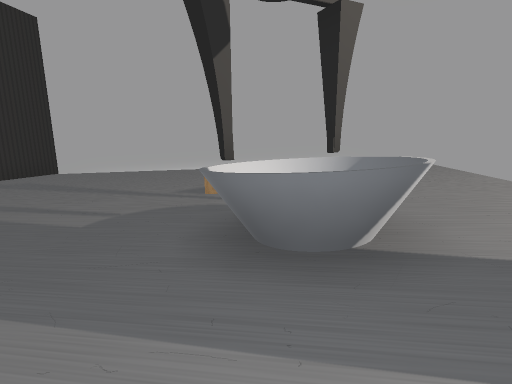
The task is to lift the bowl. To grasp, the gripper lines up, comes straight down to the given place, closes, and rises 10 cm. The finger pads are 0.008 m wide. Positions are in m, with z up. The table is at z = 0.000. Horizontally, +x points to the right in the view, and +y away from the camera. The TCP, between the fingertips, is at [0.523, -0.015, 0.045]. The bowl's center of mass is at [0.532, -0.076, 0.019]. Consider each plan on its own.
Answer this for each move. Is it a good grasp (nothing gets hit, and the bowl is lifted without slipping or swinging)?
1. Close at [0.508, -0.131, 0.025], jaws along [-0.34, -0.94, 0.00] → No.
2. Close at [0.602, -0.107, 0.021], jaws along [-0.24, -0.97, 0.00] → No.
